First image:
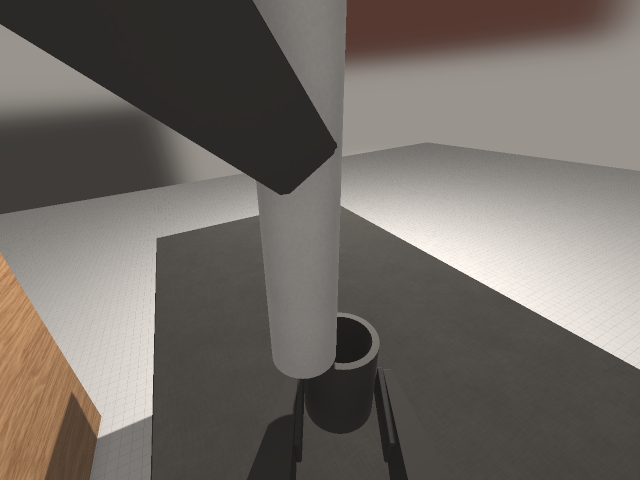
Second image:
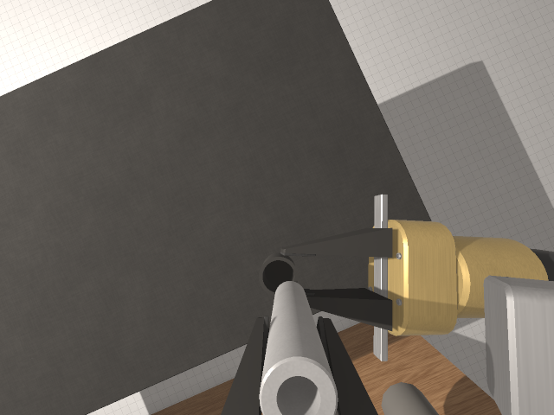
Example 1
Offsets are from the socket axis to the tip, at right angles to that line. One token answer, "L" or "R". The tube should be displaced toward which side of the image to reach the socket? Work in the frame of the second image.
L
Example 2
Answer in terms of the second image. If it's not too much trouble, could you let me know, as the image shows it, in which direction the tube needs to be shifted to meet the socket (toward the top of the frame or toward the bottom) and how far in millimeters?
Toward the top of the frame, 13.3 mm
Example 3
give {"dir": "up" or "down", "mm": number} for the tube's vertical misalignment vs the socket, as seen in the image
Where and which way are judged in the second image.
{"dir": "down", "mm": 13.3}
